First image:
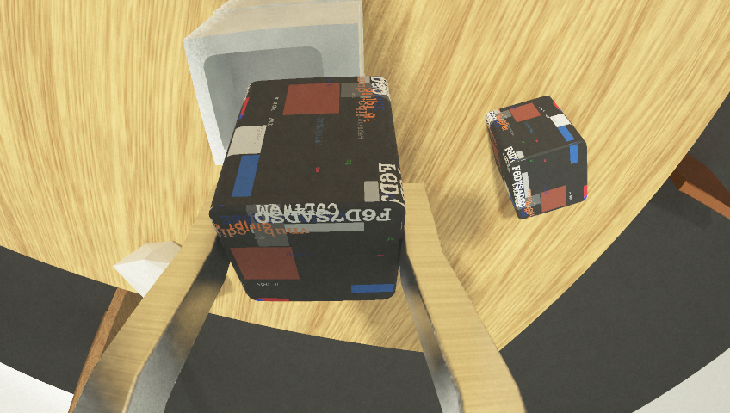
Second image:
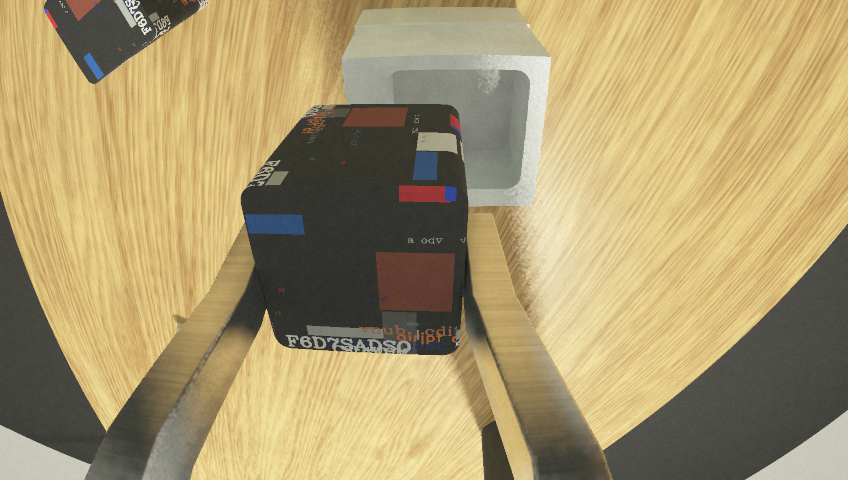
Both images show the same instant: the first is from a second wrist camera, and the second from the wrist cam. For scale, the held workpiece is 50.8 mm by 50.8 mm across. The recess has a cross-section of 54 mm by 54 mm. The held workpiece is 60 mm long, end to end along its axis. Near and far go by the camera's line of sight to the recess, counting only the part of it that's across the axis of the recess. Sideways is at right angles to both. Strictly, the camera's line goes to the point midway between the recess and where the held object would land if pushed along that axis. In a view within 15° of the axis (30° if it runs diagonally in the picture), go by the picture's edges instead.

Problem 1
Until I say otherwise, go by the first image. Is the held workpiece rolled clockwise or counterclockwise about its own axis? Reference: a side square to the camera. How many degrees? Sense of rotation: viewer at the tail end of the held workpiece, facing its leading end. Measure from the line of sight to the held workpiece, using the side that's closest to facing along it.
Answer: counterclockwise, 7 degrees

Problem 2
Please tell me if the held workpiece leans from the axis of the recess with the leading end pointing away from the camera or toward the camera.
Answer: toward

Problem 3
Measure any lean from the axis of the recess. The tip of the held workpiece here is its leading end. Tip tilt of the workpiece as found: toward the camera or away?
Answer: As found, the tip is tilted 6° toward the camera.

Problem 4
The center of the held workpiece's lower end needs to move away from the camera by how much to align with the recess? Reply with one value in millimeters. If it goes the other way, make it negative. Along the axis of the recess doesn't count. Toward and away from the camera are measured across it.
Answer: 10.9

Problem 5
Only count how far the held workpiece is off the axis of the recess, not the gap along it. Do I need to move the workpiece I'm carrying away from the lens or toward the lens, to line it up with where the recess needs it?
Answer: I need to move it away from the lens.

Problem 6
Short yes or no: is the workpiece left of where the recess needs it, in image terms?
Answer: No

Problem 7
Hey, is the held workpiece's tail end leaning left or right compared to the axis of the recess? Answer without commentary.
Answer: right

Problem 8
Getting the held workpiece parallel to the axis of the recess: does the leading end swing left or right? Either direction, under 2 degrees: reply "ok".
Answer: right

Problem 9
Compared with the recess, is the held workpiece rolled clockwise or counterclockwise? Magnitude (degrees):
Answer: clockwise, 1 degree
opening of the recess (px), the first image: [267, 105]
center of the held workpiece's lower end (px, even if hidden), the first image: [321, 131]
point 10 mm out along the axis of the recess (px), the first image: [262, 115]
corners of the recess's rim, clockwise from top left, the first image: [201, 56], [321, 45], [330, 151], [225, 155]
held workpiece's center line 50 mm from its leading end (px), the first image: [314, 234]
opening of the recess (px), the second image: [458, 133]
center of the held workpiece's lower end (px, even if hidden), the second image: [383, 173]
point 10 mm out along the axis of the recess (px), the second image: [459, 145]
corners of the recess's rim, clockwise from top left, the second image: [384, 71], [531, 70], [519, 188], [393, 190]
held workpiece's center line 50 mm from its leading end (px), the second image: [362, 257]
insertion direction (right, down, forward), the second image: [0.00, -0.66, 0.75]
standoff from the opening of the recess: 27.1 mm
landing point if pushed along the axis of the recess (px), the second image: [388, 136]
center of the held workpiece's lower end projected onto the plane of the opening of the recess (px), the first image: [326, 100]

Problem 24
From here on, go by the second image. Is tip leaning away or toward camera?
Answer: away

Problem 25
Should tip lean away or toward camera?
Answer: toward
